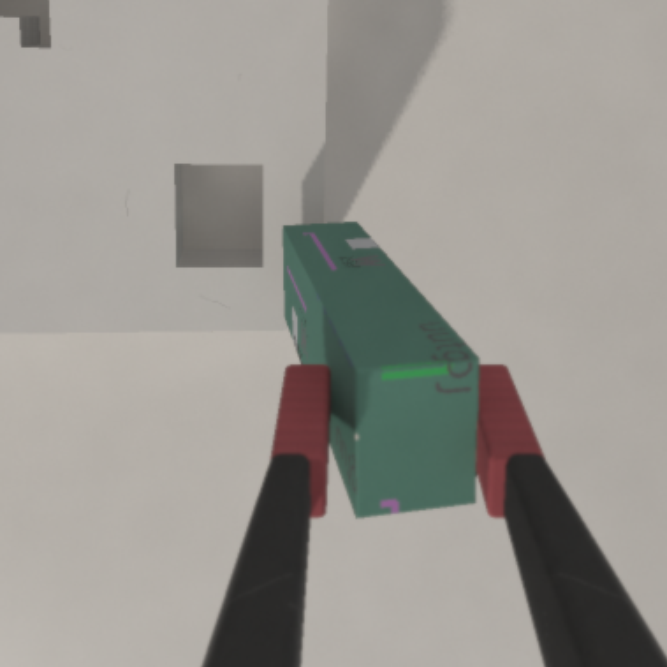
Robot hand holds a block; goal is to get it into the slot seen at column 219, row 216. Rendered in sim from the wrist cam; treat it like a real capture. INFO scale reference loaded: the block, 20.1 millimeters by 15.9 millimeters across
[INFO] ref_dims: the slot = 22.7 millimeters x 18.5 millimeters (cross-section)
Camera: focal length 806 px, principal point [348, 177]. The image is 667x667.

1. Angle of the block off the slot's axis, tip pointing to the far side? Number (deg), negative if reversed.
1

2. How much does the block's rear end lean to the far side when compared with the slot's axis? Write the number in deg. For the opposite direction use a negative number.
-1

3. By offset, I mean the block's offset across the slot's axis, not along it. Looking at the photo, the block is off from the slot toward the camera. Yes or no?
No

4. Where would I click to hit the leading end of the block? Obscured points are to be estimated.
[320, 268]

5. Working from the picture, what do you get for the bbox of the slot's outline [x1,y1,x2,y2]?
[174, 163, 263, 267]

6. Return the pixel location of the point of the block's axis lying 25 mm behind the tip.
[342, 308]

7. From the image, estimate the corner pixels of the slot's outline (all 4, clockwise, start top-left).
[174, 163], [263, 164], [262, 267], [176, 267]

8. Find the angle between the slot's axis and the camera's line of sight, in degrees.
15

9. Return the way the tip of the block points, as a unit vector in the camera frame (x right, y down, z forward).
[-0.20, -0.18, 0.96]

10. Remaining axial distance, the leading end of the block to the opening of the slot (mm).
Can't tell exactly from nearly end-on: roughly 0 to 6 mm. A side view would help.

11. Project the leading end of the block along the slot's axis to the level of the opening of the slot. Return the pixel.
[319, 263]

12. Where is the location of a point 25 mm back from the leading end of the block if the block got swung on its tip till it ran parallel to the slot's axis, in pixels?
[327, 311]

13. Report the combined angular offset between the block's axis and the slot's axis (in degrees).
6
